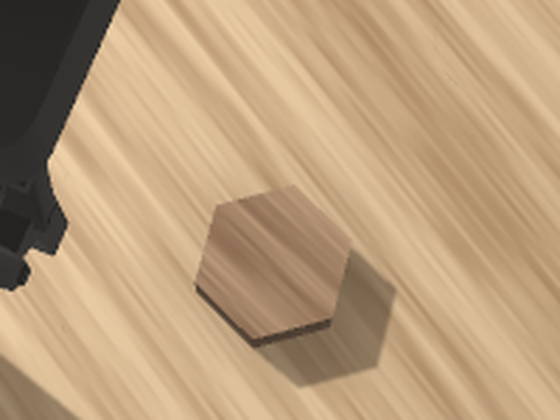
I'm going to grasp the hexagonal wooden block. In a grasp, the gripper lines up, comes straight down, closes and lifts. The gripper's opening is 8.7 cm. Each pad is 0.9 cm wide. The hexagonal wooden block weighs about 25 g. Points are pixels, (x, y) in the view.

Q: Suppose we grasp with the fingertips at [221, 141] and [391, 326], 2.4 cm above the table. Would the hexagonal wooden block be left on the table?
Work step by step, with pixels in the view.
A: Way in: clear.
Between the pads: nothing. They close 0.4 cm short of it.
Answer: Yes
